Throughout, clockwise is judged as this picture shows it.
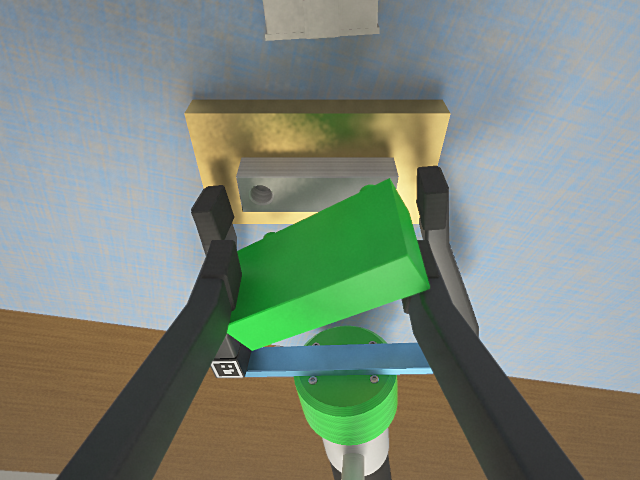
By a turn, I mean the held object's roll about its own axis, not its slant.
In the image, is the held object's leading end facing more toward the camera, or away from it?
away
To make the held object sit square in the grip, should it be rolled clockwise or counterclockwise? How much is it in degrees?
32° clockwise
